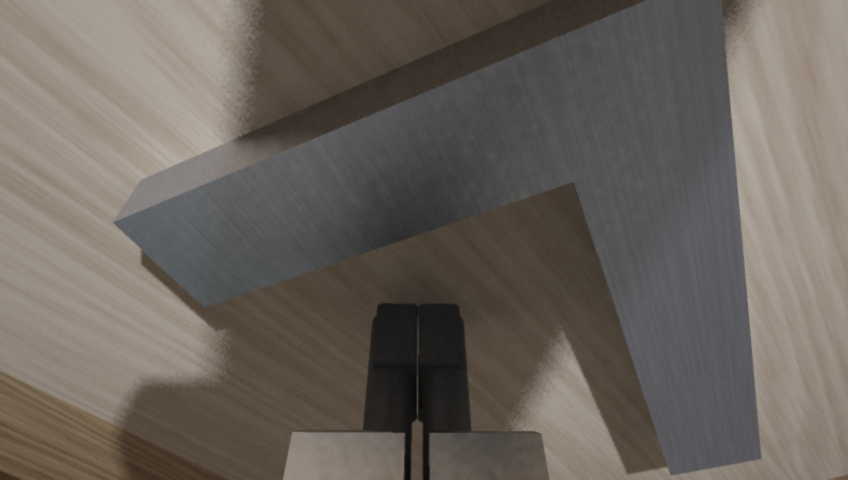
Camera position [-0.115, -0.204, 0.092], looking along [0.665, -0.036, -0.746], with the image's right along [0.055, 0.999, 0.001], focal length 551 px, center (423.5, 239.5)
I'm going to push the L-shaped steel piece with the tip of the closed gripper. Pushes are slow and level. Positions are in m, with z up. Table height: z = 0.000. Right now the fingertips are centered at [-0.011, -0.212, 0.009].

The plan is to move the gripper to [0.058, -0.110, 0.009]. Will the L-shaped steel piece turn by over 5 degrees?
Yes.

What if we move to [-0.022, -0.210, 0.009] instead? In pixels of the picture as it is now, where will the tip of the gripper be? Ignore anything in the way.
[419, 305]

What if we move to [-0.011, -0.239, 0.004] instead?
[305, 322]

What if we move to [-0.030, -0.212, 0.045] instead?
[409, 438]

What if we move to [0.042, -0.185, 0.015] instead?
[518, 463]

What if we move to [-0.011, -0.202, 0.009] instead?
[460, 335]
